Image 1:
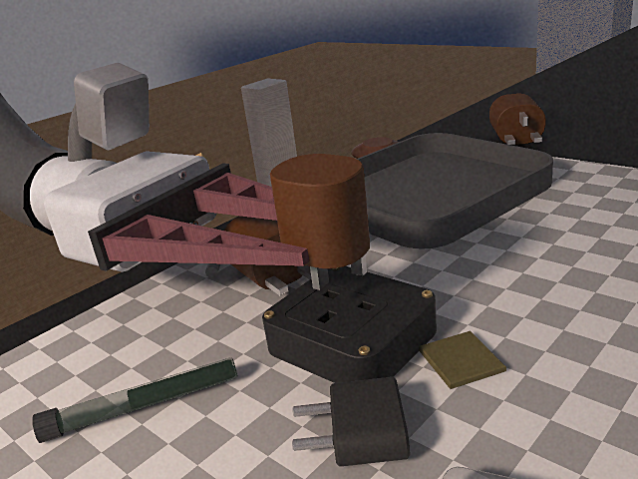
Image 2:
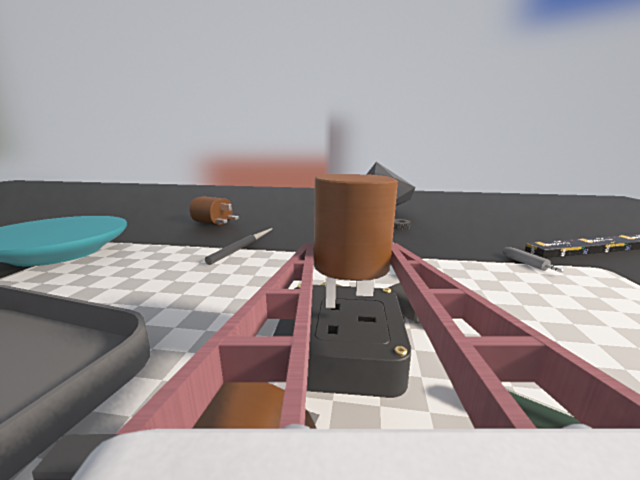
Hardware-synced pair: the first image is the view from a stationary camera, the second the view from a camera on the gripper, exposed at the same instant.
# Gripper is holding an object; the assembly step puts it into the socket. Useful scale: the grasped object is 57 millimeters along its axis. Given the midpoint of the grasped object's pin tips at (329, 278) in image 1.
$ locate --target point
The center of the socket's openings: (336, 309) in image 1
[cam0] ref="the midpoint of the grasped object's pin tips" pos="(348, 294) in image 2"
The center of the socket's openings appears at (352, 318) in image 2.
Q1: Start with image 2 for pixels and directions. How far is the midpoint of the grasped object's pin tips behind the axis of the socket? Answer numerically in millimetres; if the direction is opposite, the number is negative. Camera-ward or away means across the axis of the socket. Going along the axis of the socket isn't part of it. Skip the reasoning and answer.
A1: -3.5

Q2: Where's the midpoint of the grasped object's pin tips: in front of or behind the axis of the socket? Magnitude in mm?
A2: 3.5 mm in front

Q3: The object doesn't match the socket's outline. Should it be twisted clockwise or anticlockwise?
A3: clockwise

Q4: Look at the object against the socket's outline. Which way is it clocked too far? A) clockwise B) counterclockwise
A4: B

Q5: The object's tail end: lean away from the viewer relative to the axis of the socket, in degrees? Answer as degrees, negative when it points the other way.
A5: +1

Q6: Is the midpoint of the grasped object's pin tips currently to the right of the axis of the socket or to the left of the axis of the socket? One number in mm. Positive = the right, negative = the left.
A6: -2.1

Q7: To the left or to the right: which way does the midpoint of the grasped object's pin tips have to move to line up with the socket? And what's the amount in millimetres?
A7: 2.1 mm right
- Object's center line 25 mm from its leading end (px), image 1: (324, 232)
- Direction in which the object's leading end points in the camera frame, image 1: [0.11, 0.88, 0.46]
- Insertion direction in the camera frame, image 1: [0.12, 0.89, 0.44]
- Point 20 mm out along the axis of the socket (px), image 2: (353, 282)
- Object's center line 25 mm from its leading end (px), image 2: (351, 246)
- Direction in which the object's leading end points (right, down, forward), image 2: [-0.02, 0.96, 0.29]
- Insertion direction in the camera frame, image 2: [0.00, 0.95, 0.30]
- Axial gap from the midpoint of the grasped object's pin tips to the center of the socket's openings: 15.2 mm
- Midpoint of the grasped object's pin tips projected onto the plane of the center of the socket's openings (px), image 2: (348, 321)
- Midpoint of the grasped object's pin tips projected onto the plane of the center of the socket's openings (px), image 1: (333, 305)

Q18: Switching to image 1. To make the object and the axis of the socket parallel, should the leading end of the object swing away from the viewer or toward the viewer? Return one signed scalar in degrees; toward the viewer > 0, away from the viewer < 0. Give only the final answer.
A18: +1
